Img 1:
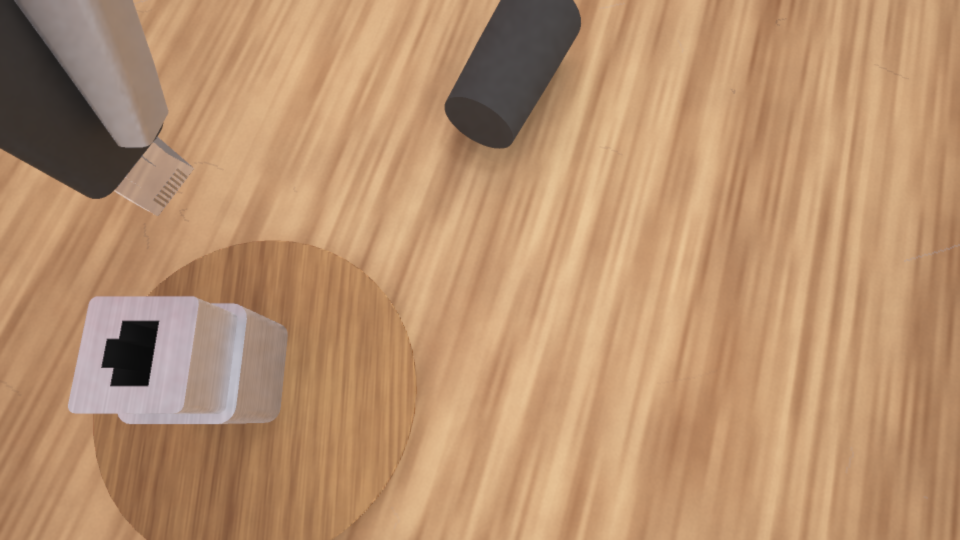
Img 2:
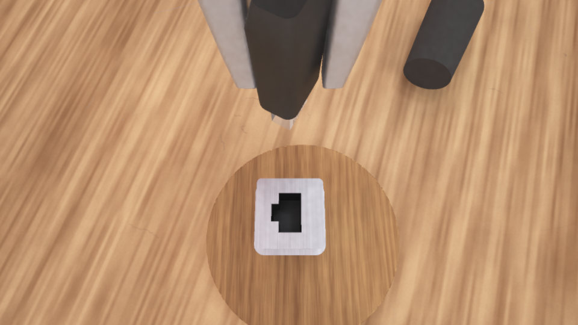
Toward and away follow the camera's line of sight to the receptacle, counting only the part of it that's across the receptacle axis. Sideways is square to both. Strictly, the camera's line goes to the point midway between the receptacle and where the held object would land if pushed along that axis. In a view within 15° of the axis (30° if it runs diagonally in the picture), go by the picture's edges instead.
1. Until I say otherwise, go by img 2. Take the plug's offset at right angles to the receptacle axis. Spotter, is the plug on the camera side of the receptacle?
No
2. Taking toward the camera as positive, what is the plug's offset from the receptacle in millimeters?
-33 mm
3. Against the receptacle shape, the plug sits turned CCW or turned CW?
CW
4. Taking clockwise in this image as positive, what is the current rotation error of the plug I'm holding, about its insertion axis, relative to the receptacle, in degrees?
+28°
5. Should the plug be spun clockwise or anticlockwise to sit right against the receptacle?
anticlockwise
